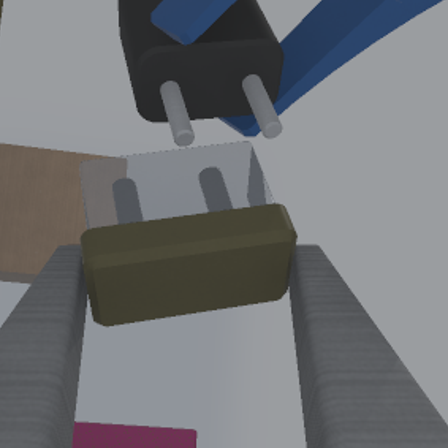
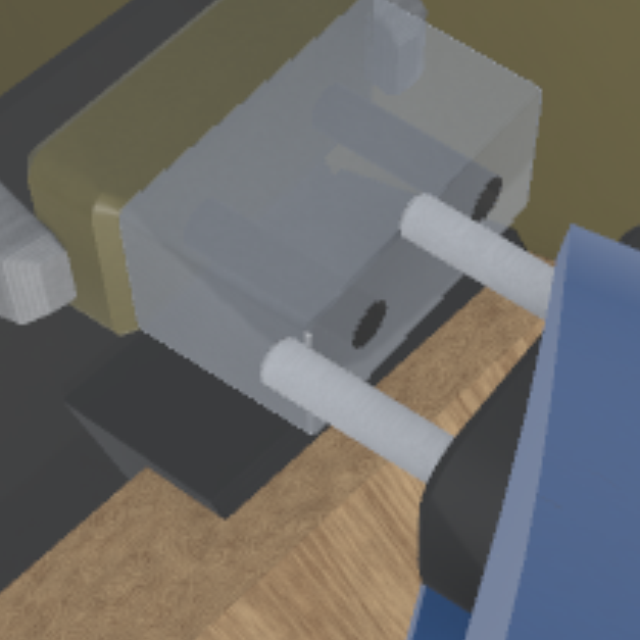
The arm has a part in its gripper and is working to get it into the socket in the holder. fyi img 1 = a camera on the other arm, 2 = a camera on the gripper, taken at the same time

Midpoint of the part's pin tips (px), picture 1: (229, 135)
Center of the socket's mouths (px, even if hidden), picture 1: (167, 181)
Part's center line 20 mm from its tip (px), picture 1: (209, 82)
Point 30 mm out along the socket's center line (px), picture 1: (147, 102)
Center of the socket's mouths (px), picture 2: (430, 260)
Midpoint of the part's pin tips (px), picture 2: (344, 282)
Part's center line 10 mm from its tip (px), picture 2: (442, 341)
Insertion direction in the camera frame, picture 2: [-0.85, -0.51, 0.14]
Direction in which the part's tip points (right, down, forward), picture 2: [-0.85, -0.51, 0.14]
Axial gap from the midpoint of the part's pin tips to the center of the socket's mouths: 0.1 mm
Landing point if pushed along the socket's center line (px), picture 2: (343, 281)
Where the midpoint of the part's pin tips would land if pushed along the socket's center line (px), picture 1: (229, 136)

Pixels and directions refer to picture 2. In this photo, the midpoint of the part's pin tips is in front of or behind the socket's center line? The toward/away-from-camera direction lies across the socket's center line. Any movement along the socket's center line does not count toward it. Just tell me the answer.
In front

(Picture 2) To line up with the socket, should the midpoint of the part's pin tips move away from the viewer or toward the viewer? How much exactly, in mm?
16.0 mm away

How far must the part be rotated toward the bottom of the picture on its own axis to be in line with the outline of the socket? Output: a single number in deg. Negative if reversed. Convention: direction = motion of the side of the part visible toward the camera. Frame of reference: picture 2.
-2

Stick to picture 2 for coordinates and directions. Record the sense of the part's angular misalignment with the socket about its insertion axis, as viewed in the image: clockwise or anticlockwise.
anticlockwise

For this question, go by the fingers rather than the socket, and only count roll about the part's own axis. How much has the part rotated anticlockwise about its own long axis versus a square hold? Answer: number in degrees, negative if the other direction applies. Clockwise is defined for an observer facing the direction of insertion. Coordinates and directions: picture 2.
32

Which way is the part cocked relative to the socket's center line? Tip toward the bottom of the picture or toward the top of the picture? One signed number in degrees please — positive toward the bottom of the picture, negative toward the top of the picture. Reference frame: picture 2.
0

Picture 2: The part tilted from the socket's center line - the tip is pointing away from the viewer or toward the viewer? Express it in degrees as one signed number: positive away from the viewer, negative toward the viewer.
0
